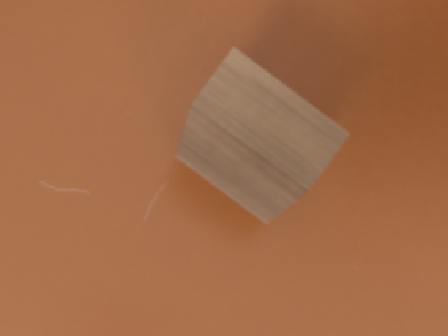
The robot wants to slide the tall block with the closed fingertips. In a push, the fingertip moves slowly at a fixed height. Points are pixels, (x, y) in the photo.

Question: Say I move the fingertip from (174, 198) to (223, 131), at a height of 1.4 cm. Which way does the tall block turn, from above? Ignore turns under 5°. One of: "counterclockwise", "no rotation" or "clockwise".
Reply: clockwise
